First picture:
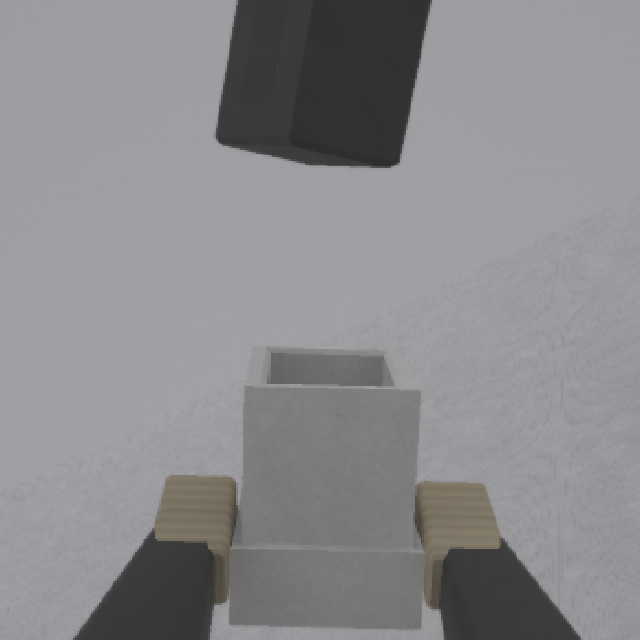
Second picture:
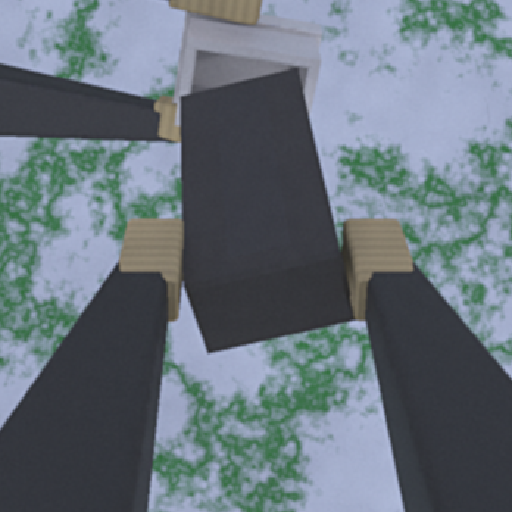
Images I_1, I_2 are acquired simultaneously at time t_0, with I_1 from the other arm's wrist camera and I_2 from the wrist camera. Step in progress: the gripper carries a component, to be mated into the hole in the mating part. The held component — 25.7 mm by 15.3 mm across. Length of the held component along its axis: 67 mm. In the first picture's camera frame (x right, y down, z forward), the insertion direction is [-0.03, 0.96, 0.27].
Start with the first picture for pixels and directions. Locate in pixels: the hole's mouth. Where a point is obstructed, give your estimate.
(329, 365)

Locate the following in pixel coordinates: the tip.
(301, 156)

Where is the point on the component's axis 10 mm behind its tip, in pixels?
(315, 77)

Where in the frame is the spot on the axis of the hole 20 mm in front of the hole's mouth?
(334, 216)

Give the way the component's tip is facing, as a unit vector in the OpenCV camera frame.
[-0.18, 0.97, 0.19]

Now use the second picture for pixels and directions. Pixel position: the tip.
(246, 110)

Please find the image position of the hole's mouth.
(247, 92)

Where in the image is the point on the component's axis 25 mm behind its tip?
(254, 171)

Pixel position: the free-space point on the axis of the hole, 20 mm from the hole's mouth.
(247, 119)

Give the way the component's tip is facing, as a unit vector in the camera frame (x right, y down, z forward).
[-0.07, -0.57, 0.82]

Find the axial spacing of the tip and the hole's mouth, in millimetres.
27.6

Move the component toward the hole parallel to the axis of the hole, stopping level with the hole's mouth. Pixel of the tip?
(245, 74)

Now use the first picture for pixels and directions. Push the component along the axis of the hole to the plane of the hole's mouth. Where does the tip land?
(296, 366)

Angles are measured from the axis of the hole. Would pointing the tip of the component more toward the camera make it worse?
Yes

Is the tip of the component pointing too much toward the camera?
Yes

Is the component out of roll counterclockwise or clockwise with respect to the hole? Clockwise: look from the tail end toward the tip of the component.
counterclockwise

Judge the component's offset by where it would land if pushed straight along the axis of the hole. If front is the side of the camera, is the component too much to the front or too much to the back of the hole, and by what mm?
Too much to the front, 1.2 mm.

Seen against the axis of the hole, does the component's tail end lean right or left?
right

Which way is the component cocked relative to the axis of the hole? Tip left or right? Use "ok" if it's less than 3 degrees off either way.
left

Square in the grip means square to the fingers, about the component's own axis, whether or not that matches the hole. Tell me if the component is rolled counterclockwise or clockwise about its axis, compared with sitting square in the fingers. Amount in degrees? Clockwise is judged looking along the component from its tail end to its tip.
14 degrees counterclockwise
